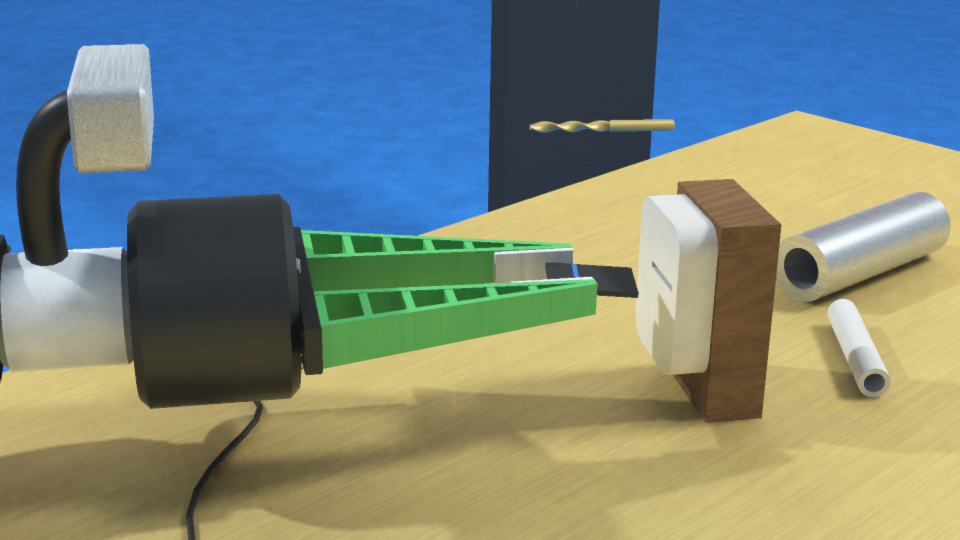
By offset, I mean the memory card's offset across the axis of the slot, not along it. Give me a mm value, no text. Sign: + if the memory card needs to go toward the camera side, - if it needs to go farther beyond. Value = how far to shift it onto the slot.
-4.5

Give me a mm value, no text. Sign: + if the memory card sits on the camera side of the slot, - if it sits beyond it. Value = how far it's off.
4.5

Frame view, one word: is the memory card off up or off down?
down

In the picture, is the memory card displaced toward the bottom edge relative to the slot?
Yes

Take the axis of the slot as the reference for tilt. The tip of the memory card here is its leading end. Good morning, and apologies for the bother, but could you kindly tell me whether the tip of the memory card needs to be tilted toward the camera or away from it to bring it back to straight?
Away

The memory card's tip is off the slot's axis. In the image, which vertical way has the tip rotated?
Down

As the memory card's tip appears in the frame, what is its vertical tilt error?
Tip tilted down
